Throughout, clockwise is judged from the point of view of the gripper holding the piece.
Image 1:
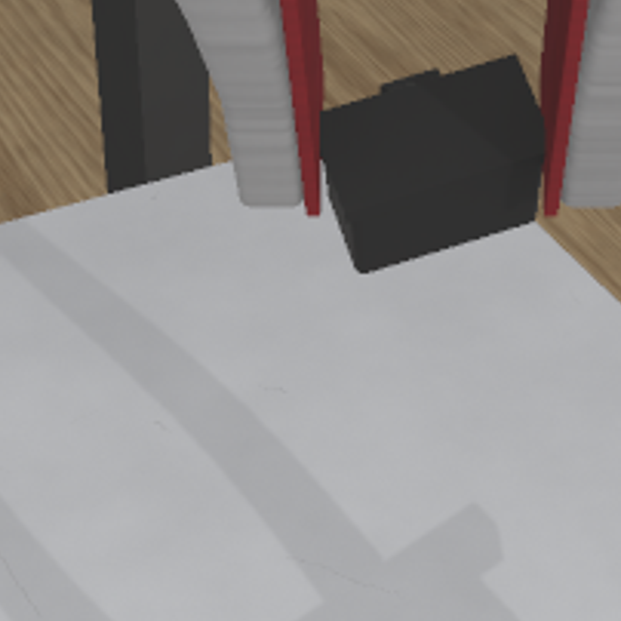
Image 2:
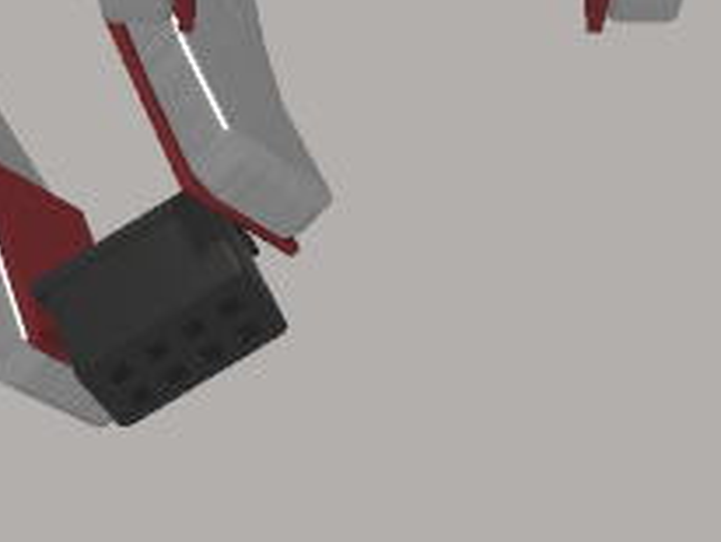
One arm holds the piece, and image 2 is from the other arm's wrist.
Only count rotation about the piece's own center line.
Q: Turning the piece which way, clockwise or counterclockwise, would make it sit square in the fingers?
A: clockwise
